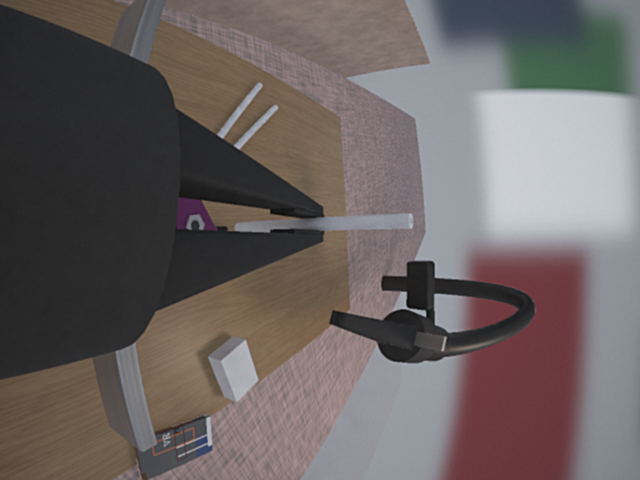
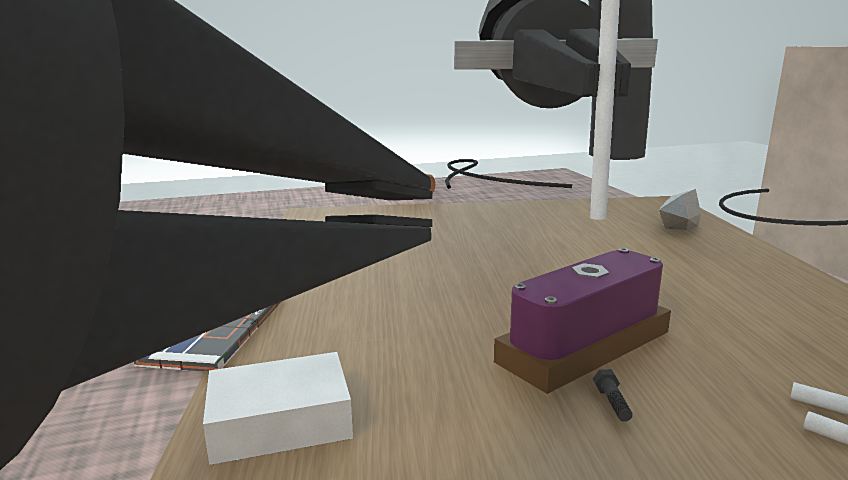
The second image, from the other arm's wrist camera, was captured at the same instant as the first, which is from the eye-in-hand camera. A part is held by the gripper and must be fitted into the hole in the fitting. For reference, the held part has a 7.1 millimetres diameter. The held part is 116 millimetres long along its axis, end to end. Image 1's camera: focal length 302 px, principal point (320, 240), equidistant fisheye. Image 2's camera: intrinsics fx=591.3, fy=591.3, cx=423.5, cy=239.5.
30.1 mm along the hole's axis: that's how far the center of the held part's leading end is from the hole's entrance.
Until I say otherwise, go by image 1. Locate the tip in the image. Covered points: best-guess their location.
(238, 227)
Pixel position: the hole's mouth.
(195, 225)
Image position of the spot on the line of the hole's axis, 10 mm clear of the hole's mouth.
(204, 225)
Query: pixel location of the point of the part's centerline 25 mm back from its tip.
(265, 226)
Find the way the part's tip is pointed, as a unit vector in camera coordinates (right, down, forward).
[-0.85, 0.01, 0.53]
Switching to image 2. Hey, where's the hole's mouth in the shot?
(590, 269)
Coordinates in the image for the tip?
(598, 218)
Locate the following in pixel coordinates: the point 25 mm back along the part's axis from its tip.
(601, 162)
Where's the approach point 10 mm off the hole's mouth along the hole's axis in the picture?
(592, 250)
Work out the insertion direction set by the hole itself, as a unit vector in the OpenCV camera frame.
[0.01, 0.95, 0.32]
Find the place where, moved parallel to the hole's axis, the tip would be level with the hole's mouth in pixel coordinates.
(592, 280)
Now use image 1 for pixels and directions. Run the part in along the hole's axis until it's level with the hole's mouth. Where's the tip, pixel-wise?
(208, 229)
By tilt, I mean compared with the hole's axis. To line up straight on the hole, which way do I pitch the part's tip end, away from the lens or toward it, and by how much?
Toward the lens, 5°
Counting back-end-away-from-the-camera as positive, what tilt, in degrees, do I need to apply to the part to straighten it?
5 degrees
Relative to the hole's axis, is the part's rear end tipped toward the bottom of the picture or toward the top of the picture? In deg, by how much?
0°
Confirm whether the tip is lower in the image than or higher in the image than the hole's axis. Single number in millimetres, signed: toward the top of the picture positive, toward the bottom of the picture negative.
-3.0
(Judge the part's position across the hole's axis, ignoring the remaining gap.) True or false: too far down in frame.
True
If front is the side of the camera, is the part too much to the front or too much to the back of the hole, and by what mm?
Too much to the back, 12.7 mm.
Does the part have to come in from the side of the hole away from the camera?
Yes
